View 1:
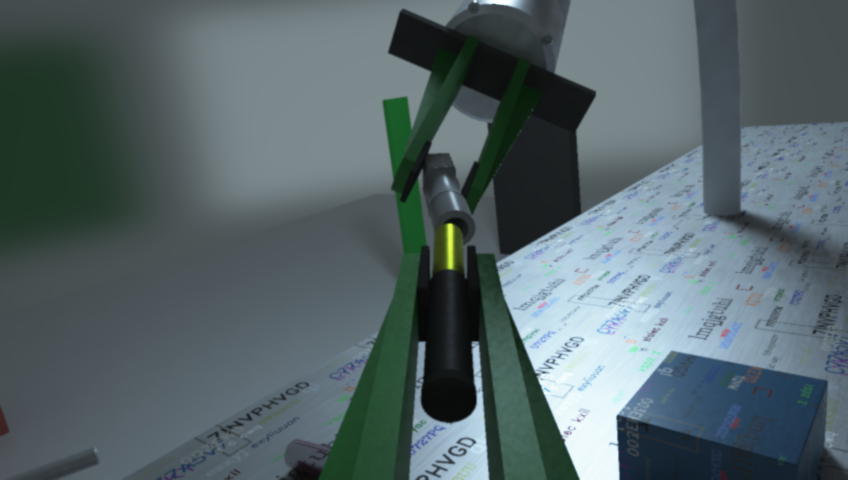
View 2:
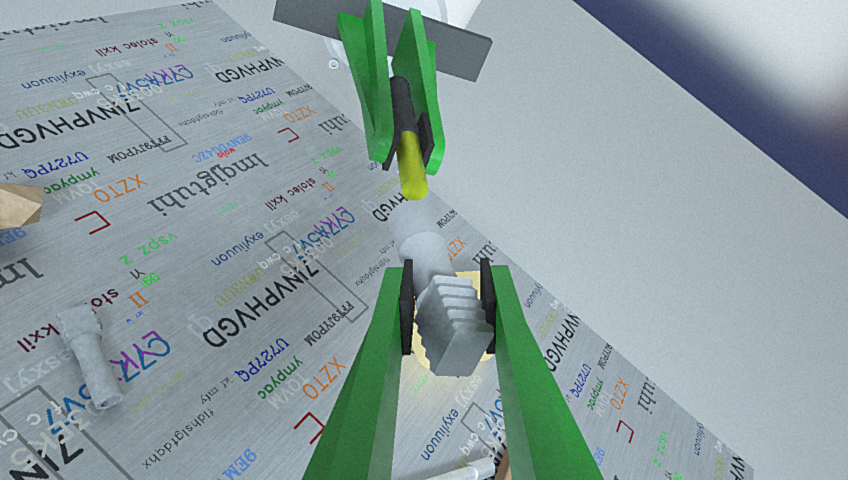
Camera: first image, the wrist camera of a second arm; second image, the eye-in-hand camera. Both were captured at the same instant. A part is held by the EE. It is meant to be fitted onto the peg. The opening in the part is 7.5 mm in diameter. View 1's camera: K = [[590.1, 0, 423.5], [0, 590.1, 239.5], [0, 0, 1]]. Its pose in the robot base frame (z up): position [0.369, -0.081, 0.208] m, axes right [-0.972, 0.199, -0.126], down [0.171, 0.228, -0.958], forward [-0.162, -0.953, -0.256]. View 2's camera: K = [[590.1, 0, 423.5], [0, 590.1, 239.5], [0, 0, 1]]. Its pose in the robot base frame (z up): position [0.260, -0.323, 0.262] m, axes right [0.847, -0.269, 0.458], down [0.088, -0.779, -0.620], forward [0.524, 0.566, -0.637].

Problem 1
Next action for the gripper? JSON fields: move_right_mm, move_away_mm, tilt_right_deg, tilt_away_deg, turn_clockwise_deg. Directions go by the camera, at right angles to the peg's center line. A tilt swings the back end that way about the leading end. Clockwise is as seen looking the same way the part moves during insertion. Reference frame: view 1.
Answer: {"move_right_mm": -1.8, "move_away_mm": -2.3, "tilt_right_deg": 7, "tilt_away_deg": 3, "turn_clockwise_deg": 0}
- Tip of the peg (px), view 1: (448, 237)
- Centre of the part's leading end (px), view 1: (454, 229)
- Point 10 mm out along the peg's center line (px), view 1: (448, 222)
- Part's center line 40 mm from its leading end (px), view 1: (437, 177)
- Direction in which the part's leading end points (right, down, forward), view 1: [0.10, 0.45, -0.89]
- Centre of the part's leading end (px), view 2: (409, 218)
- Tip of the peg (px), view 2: (415, 190)
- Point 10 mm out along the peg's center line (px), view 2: (419, 212)
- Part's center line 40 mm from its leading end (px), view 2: (454, 332)
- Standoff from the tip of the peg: 10 mm
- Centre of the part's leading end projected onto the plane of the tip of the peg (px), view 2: (405, 195)
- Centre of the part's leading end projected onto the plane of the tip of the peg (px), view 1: (455, 245)
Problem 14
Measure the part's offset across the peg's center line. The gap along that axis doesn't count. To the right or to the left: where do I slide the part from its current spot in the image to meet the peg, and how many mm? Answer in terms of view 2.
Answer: To the right, 3 mm
